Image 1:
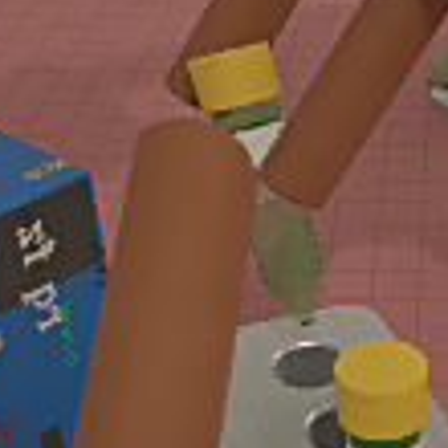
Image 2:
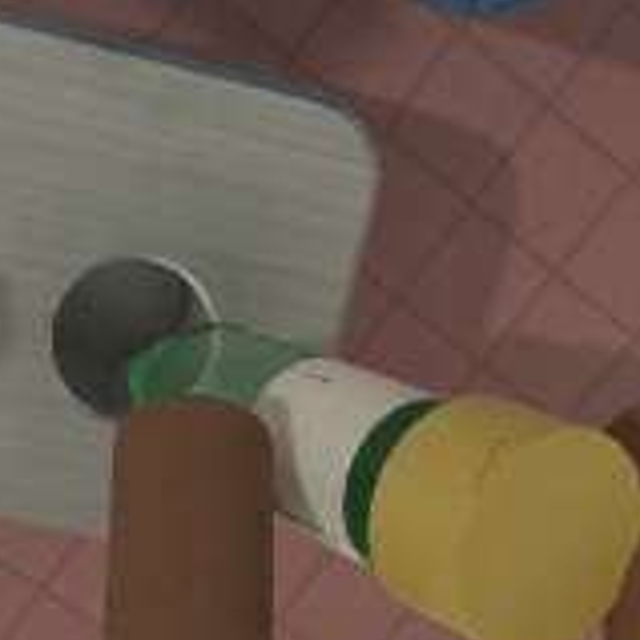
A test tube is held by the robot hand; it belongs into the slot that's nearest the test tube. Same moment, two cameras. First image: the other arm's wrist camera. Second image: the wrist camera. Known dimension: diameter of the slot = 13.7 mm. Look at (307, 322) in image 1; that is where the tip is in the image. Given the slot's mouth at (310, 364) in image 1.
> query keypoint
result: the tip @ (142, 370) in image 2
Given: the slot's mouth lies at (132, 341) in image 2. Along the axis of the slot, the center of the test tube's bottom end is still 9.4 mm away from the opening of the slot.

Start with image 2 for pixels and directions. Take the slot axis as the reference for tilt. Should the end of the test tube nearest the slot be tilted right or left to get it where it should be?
right

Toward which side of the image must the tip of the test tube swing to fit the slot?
Right

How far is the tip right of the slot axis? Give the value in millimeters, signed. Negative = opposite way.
0.0

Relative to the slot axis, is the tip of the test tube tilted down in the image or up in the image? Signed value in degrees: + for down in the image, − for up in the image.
1
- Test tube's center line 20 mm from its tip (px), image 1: (276, 217)
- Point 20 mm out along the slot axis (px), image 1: (303, 274)
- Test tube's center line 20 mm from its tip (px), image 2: (278, 428)
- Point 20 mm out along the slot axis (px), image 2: (156, 404)
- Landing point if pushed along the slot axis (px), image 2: (132, 342)
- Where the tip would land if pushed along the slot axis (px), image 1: (310, 364)
